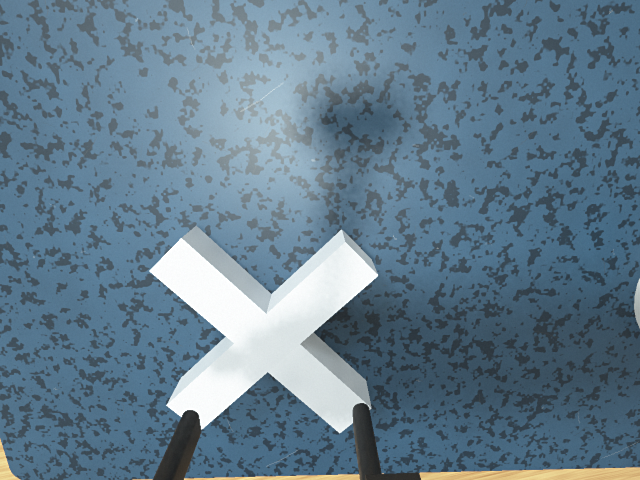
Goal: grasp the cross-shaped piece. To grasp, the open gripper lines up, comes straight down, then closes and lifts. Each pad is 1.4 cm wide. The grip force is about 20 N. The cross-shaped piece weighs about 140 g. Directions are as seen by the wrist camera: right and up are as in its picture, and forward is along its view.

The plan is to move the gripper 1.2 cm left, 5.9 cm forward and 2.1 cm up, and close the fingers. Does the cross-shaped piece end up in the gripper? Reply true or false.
true
